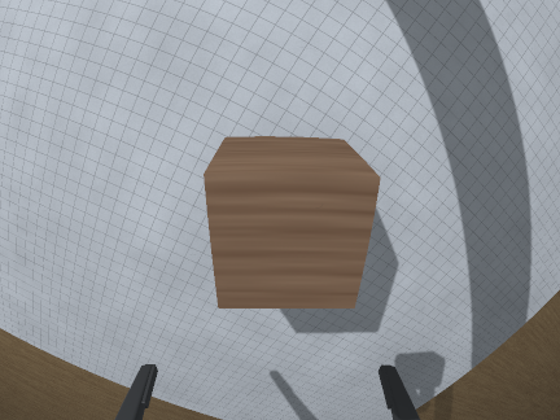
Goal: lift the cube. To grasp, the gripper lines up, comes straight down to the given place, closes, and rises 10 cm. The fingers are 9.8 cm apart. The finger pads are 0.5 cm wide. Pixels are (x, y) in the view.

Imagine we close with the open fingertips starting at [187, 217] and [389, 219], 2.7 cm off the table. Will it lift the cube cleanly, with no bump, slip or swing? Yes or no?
Yes
